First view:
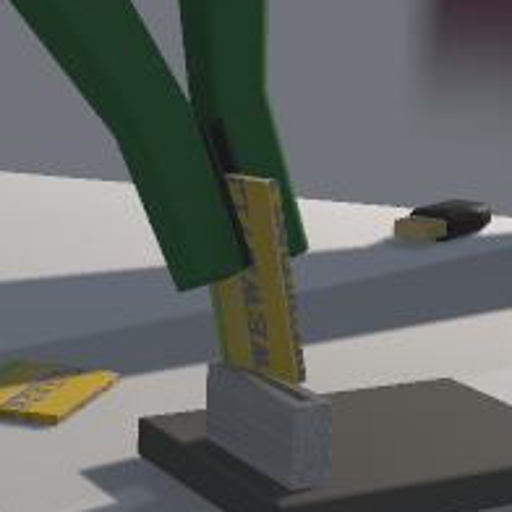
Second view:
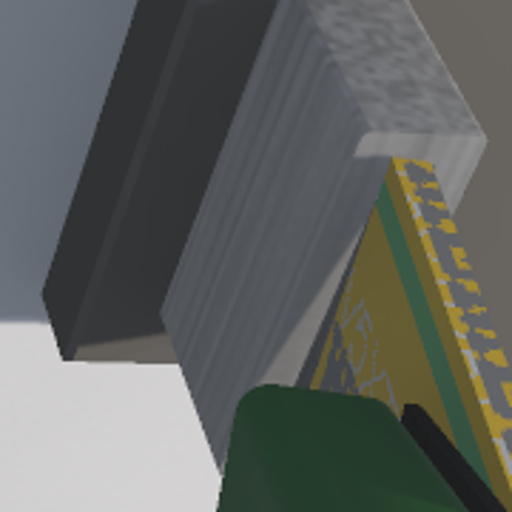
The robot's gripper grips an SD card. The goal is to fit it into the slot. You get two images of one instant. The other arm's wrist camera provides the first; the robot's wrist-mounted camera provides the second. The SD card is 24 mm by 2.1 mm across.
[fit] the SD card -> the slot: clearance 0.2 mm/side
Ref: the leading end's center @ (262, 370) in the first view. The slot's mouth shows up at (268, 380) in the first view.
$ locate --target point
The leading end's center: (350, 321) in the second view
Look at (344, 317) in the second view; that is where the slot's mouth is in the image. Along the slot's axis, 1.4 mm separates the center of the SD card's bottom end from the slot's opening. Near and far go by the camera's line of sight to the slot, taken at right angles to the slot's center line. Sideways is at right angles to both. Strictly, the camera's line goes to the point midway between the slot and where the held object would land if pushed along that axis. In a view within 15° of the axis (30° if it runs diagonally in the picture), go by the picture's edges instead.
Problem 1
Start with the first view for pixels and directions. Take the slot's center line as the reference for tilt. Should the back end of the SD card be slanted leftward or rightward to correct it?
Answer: It should be slanted rightward.
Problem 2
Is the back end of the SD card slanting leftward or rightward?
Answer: It slants leftward.
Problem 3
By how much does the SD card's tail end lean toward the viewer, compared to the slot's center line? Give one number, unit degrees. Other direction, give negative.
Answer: 1
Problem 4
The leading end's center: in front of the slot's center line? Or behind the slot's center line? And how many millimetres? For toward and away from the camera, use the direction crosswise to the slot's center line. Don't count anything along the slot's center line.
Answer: 0.7 mm behind
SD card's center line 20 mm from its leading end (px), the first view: (244, 251)
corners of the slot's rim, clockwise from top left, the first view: (225, 362), (237, 360), (313, 399), (300, 401)
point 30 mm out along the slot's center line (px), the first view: (276, 196)
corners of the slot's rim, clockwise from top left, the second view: (391, 164), (435, 166), (302, 454), (263, 453)
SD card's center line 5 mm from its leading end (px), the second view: (368, 378)
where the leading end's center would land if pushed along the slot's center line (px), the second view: (343, 304)
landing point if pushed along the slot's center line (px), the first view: (262, 378)
